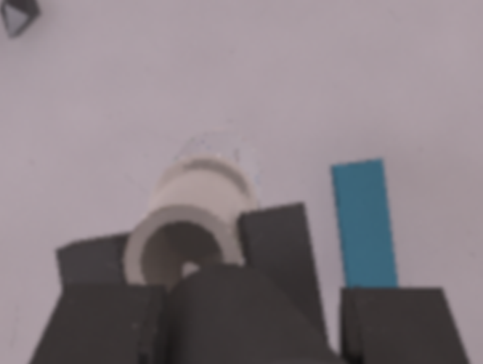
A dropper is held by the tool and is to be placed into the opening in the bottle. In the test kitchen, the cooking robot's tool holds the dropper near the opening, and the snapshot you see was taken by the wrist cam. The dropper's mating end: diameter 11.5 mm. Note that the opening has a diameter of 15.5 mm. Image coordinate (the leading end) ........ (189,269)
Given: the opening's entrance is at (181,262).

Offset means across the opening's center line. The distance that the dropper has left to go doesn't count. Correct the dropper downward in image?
No
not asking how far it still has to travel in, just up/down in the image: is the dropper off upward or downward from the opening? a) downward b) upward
a
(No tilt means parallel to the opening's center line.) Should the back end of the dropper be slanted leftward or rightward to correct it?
It should be slanted leftward.
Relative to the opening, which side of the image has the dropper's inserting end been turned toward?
Left
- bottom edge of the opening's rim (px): (182,304)
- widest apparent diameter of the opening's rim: 85 px
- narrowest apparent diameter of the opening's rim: 83 px
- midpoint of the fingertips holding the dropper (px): (252,344)
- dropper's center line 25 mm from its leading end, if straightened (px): (177,301)
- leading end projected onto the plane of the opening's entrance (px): (189,268)
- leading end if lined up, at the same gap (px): (181,262)
